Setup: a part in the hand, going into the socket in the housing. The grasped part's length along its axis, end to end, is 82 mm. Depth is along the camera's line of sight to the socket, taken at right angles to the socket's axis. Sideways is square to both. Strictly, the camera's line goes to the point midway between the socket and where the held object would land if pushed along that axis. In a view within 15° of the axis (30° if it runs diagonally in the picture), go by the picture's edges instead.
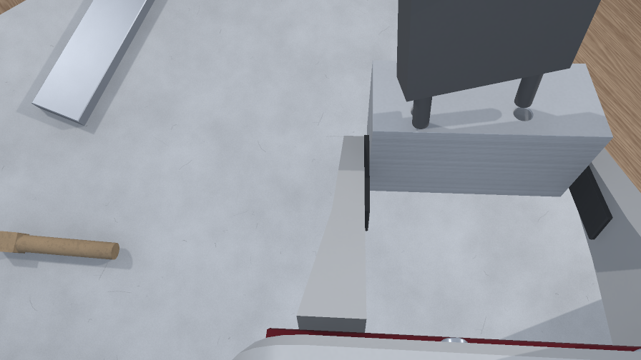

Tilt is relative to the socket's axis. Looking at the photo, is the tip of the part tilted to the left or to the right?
To the right.
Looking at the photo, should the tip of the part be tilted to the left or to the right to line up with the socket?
To the left.
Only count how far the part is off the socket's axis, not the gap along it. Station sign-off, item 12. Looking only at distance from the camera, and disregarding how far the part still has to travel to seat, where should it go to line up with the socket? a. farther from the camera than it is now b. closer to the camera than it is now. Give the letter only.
a
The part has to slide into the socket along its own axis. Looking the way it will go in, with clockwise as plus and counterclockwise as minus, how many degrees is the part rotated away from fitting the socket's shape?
-13°
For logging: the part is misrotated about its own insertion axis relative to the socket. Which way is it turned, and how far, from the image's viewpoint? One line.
counterclockwise 13 degrees
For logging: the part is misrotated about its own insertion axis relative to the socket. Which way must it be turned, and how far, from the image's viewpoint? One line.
clockwise 13 degrees
